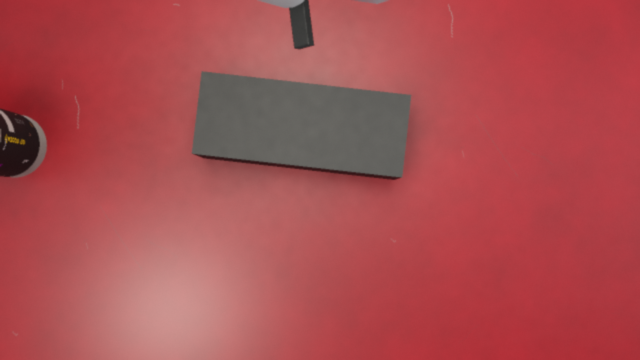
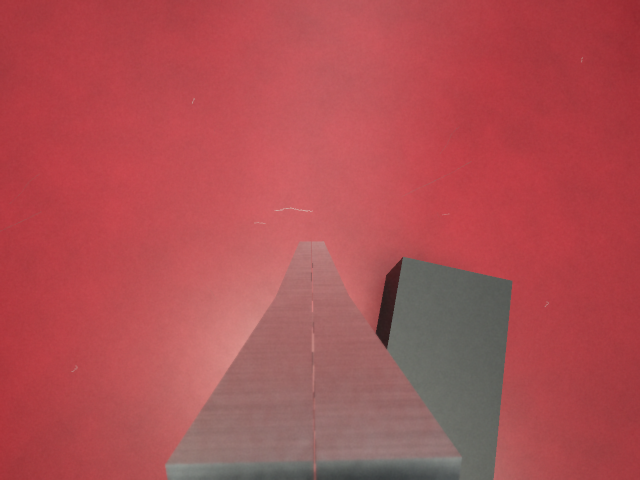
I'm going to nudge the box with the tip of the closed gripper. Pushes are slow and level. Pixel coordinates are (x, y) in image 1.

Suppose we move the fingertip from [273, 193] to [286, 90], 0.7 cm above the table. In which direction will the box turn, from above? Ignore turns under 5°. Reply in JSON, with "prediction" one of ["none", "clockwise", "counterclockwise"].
{"prediction": "clockwise"}
